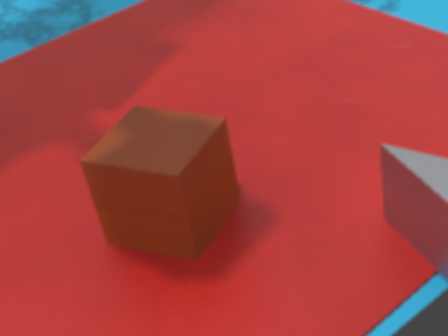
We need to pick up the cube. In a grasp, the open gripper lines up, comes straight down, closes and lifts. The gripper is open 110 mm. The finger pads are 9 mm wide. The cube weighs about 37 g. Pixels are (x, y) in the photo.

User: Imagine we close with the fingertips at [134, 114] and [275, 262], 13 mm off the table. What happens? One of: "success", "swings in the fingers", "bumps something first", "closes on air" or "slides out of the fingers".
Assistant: slides out of the fingers
